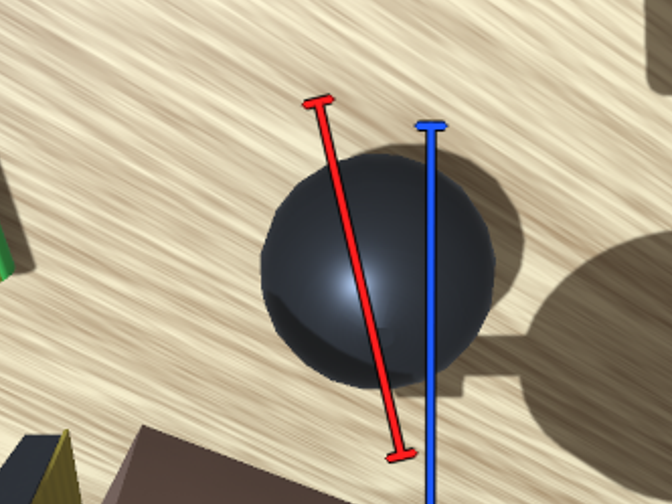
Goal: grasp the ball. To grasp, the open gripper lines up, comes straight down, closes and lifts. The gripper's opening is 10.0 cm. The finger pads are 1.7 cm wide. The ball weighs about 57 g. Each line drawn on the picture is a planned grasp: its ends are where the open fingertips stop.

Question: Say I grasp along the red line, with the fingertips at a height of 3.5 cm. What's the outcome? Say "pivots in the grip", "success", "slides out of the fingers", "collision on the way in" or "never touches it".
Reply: success
